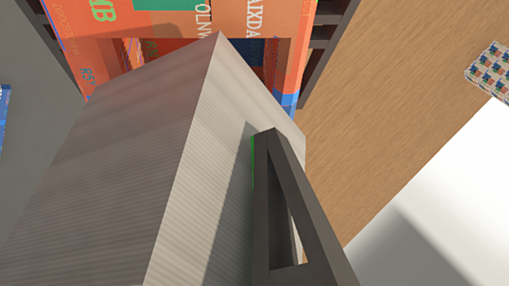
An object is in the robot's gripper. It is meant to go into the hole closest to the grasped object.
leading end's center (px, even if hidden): (203, 109)
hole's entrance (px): (200, 97)
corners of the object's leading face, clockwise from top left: (102, 85), (219, 32), (300, 132), (191, 163)
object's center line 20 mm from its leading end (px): (177, 200)
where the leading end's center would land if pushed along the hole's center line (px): (204, 89)

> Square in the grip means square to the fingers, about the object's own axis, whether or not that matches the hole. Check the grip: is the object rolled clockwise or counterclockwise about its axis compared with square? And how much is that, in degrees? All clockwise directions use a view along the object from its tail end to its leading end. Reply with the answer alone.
0 degrees

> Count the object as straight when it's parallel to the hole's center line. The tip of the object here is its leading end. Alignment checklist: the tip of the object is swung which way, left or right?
right

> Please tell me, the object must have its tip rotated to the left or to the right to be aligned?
To the left.

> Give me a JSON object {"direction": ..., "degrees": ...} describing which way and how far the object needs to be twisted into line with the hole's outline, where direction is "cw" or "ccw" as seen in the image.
{"direction": "cw", "degrees": 35}

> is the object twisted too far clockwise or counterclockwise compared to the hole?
counterclockwise

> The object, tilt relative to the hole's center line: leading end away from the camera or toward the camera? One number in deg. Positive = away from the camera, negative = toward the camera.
5

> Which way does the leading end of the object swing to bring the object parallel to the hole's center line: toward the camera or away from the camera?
toward

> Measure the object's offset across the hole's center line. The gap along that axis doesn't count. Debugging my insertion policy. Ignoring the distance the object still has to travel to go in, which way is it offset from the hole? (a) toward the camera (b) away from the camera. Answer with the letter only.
a

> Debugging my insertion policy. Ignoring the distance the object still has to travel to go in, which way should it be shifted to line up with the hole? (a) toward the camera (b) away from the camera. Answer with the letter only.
b
